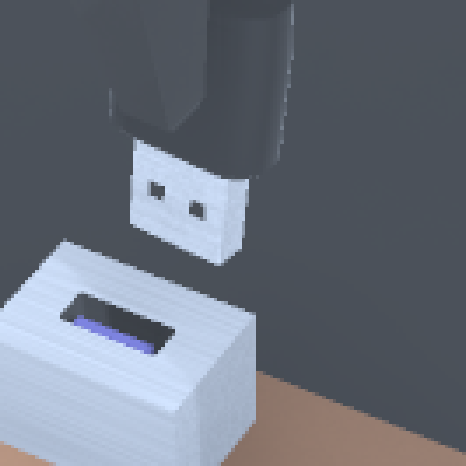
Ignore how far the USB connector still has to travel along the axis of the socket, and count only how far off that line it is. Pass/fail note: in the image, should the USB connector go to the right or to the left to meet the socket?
To the left
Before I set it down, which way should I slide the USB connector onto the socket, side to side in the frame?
Left
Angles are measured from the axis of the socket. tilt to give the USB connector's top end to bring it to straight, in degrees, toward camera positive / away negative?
+5°
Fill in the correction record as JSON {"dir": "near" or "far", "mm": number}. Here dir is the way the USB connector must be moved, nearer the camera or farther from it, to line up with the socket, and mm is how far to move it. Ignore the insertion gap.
{"dir": "near", "mm": 10.5}
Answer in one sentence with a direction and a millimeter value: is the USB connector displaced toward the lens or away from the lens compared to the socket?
It is displaced 10.5 mm away from the lens.
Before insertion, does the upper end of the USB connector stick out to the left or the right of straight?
right
